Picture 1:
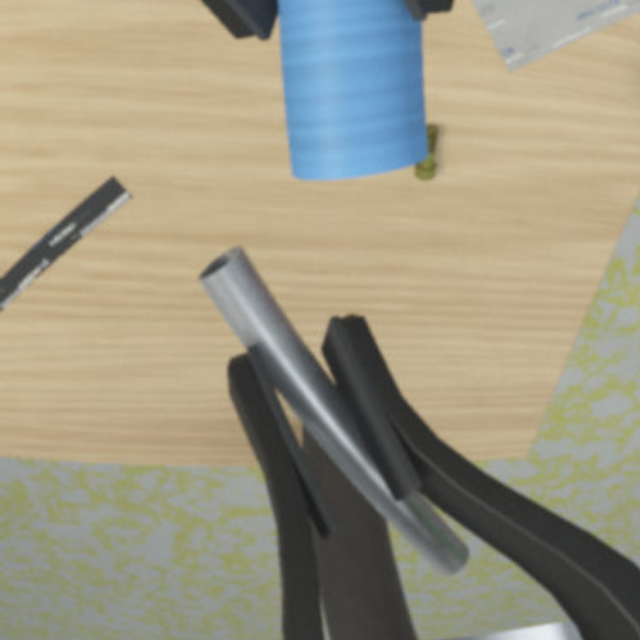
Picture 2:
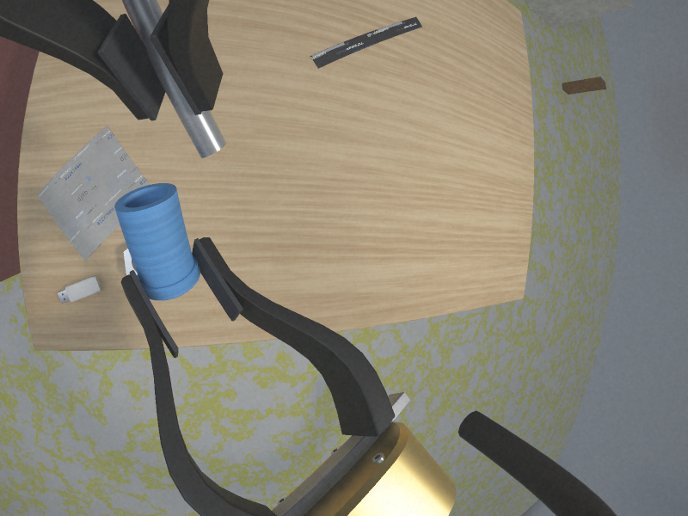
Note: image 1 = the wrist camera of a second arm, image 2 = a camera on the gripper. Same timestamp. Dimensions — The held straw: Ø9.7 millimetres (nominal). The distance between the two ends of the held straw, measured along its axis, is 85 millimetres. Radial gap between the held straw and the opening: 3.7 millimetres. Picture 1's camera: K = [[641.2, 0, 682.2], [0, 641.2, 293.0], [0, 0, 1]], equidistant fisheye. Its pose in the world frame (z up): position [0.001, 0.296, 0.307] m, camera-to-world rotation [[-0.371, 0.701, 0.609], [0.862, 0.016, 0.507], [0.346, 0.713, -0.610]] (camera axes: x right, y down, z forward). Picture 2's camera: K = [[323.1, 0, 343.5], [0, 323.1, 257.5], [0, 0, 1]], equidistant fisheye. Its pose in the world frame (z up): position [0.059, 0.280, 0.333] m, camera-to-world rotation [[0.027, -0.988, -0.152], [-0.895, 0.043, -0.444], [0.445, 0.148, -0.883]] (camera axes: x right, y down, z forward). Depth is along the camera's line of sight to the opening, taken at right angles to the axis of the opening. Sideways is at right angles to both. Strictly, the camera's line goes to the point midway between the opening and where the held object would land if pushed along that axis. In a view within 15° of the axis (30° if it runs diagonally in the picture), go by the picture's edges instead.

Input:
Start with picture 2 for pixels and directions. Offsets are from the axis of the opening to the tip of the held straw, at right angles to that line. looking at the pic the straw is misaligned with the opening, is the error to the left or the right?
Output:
to the right
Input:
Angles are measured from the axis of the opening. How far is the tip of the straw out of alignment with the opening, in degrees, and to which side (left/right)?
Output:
20 degrees, right
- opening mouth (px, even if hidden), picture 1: (359, 162)
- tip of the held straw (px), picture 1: (219, 262)
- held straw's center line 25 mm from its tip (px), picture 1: (296, 373)
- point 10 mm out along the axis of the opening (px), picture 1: (366, 219)
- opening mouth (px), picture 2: (145, 196)
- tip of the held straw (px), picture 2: (213, 150)
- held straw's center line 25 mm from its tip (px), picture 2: (179, 84)
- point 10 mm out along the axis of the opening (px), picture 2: (139, 169)
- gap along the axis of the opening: 12.3 mm
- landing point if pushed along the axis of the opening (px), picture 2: (218, 184)
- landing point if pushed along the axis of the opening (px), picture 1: (206, 190)
